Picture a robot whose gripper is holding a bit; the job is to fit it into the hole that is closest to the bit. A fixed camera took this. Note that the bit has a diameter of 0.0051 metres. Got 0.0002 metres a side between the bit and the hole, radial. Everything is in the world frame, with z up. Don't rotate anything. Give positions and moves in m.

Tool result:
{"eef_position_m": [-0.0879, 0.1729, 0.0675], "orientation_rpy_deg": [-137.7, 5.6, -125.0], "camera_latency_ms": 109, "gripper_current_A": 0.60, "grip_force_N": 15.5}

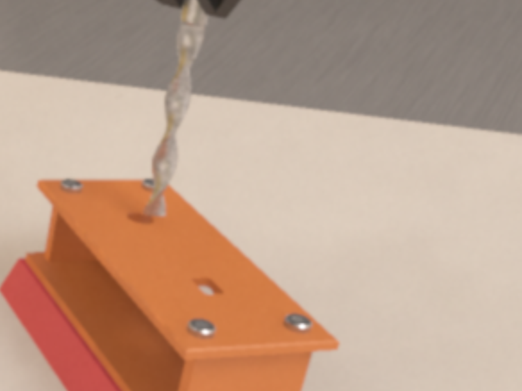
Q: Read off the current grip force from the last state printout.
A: 15.5 N
